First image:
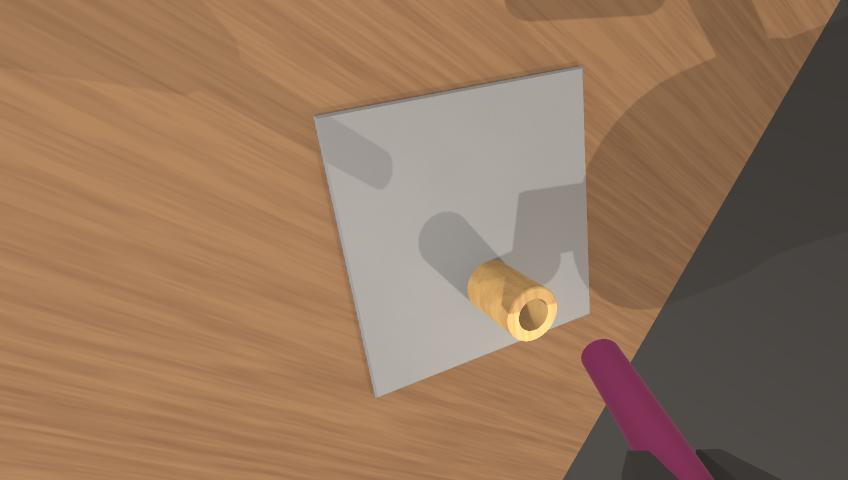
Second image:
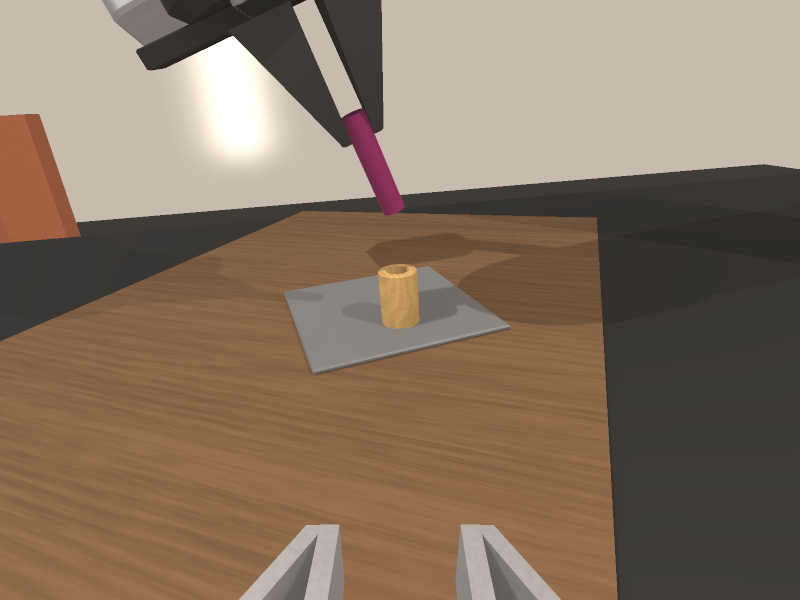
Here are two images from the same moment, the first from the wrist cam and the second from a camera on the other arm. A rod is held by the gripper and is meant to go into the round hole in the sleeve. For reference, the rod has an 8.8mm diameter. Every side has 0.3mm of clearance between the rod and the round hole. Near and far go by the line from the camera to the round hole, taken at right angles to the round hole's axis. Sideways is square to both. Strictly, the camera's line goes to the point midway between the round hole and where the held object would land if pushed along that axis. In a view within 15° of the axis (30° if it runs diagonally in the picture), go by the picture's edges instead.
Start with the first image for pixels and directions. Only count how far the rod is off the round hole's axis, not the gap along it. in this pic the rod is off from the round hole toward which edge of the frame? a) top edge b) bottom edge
a

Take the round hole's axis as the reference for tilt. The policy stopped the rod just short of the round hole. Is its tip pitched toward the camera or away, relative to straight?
Its tip is pitched away from the camera.

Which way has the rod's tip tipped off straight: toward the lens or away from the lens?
Away from the lens, by 13°.

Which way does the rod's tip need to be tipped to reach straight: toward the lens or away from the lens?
Toward the lens, by 13°.

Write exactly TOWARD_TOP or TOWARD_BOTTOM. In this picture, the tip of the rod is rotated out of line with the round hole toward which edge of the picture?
TOWARD_TOP
